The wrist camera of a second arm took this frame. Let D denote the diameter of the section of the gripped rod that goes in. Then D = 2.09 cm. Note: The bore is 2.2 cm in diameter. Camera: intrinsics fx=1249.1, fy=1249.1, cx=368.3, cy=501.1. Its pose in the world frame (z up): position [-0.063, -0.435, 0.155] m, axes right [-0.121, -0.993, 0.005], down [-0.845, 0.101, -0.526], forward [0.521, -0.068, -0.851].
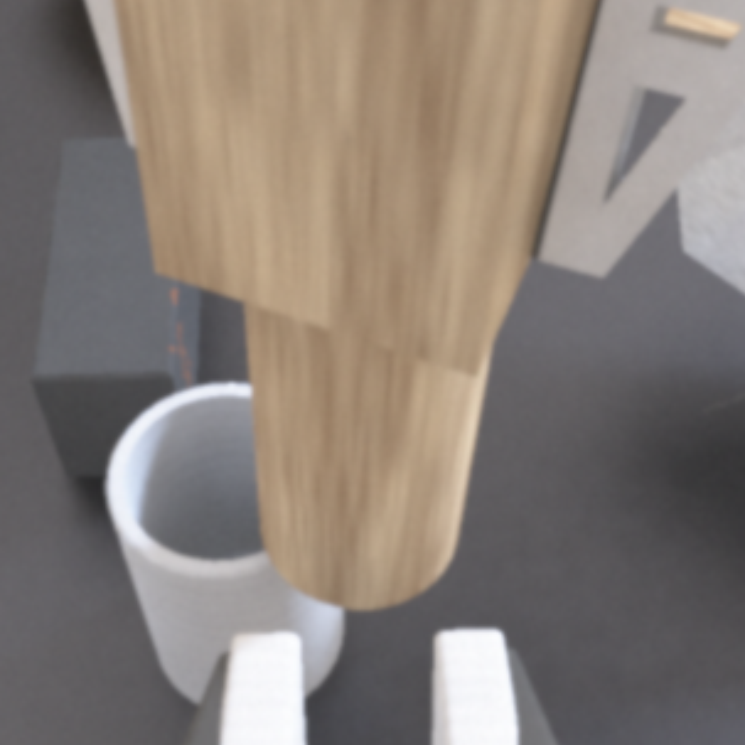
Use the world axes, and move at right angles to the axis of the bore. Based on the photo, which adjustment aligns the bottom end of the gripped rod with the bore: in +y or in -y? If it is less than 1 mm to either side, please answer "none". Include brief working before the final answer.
Move right ≈ -14.2 mm, along [-0.01, -1.00, 0.00]
Move away from the camera ≈ 9.2 mm, along [1.00, -0.01, 0.00]
y: -14.2 × -1.0 + 9.2 × -0.01 = 14.1 mm
=> +y

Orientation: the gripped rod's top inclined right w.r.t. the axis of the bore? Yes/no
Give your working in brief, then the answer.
Tip at [359, 522]
50 mm back along its center line: [378, 155]
If it were straight, that would be at [358, 166]
The difference has a component of 21.9 px right
At about 13.84 px/mm, that's 21.9 / 13.84 = 1.6 mm
Its top leans asin(1.6 / 50) = 2° that way, so its tip points left
=> Yes

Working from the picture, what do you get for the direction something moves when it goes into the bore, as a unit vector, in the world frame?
[0.00, 0.00, -1.00]

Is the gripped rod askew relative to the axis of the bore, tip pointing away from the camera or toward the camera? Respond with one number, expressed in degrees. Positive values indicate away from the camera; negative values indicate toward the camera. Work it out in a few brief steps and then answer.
If it were straight, the gripped rod would be seen about 31° from end-on
It's seen about 32° from end-on
Its top leans 32 - 31 = 1° away from the camera, so its tip points toward the camera
=> -1

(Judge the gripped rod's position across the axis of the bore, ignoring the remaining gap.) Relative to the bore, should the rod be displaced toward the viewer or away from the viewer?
Away from the viewer

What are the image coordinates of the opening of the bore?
[222, 474]

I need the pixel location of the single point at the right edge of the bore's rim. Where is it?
[321, 465]

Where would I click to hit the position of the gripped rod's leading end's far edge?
[349, 442]

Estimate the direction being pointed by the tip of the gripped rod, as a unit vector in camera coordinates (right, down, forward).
[-0.03, 0.54, 0.84]

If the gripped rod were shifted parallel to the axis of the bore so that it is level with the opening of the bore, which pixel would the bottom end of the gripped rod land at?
[359, 533]

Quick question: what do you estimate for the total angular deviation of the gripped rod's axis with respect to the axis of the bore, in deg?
2°
